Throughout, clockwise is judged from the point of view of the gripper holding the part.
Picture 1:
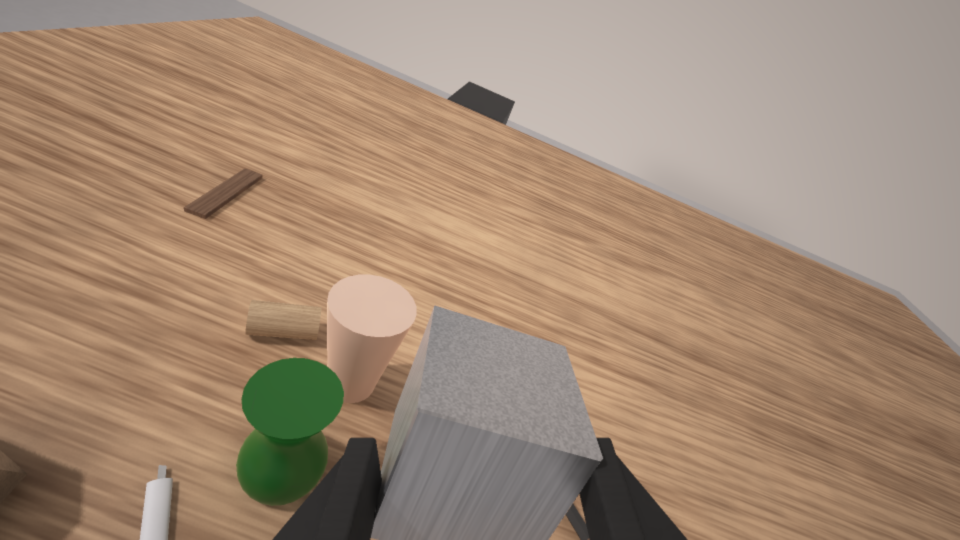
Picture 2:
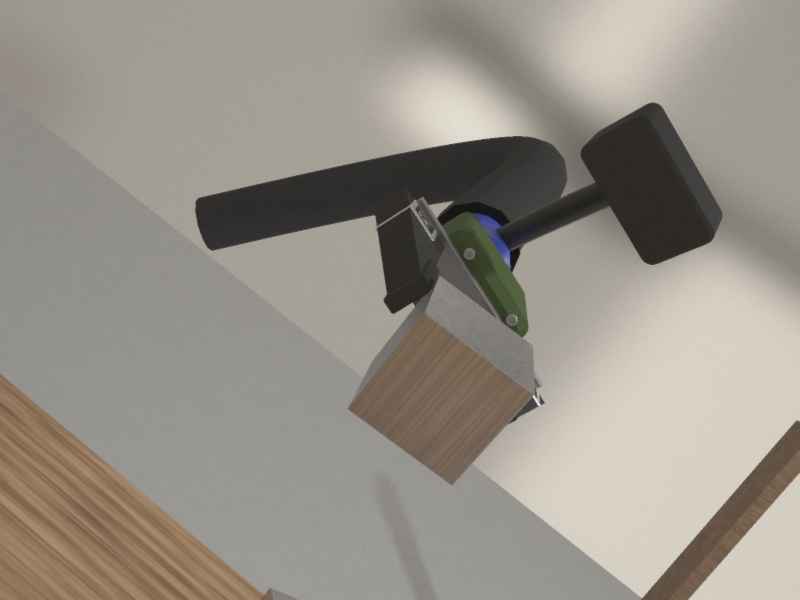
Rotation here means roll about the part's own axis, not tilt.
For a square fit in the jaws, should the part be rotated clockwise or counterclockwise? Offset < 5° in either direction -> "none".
Counterclockwise
